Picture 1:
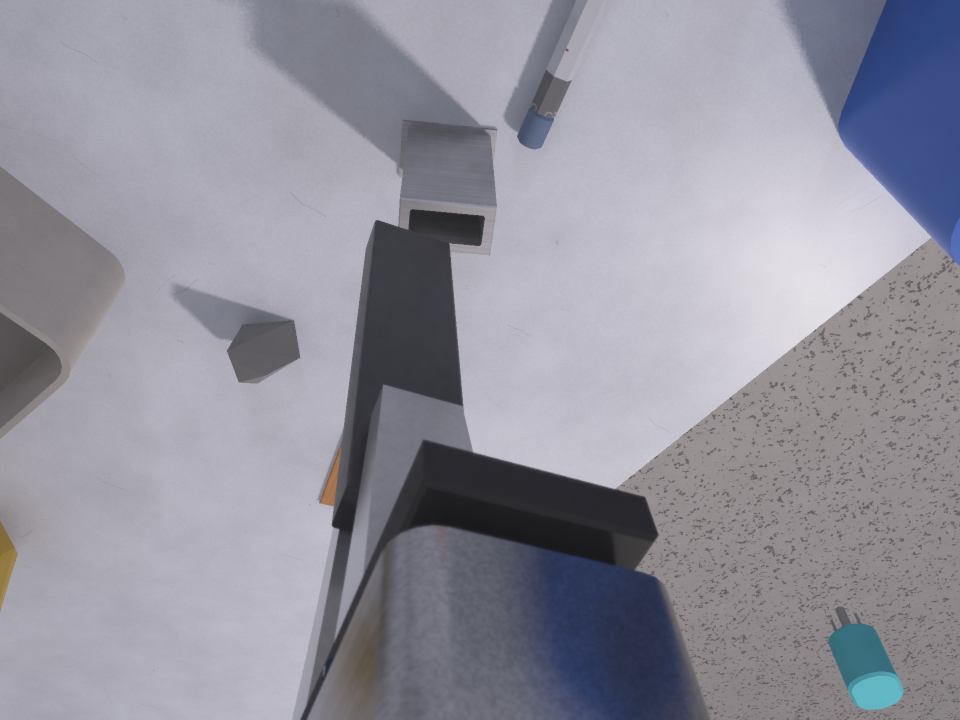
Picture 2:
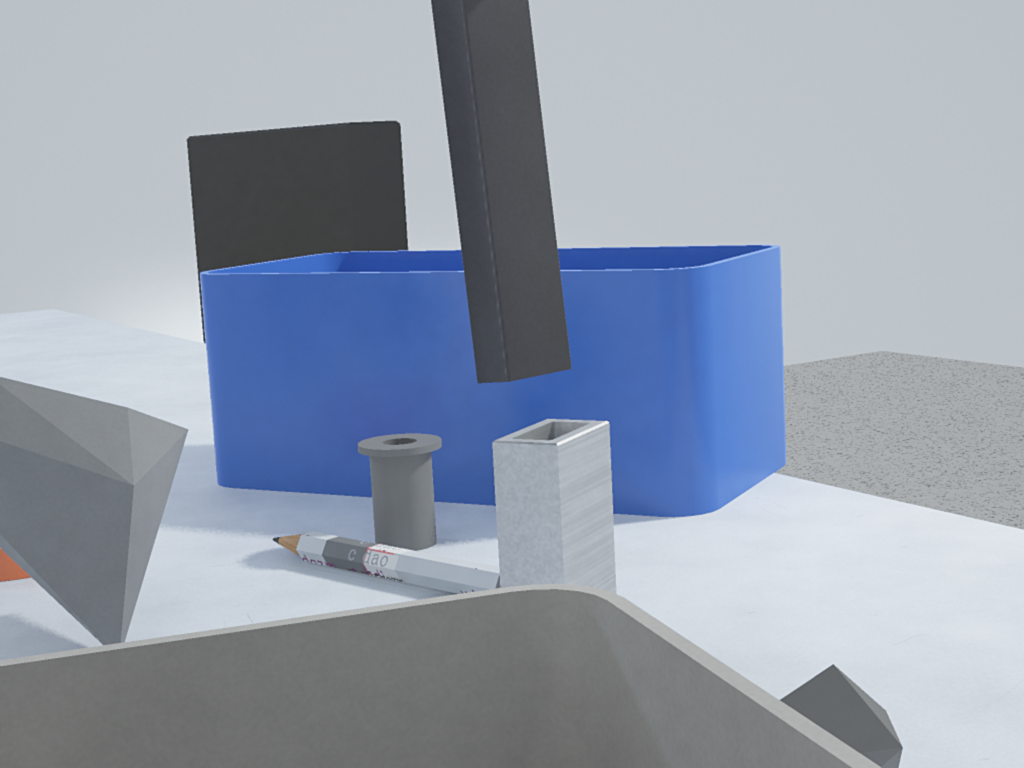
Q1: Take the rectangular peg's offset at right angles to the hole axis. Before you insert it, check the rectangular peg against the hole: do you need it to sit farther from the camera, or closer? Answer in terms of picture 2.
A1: Farther
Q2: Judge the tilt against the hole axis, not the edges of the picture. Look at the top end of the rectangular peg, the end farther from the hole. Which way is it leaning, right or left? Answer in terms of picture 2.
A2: Left
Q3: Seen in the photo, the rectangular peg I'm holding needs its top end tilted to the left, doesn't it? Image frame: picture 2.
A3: No
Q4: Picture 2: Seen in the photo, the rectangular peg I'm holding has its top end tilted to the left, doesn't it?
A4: Yes
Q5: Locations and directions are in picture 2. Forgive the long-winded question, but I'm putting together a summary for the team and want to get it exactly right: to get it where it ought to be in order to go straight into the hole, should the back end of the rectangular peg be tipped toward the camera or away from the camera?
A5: Toward
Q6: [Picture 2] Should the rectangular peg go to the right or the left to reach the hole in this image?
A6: The right
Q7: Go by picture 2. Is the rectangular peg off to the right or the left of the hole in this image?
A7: The left
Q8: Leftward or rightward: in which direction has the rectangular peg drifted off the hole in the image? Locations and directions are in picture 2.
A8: Leftward
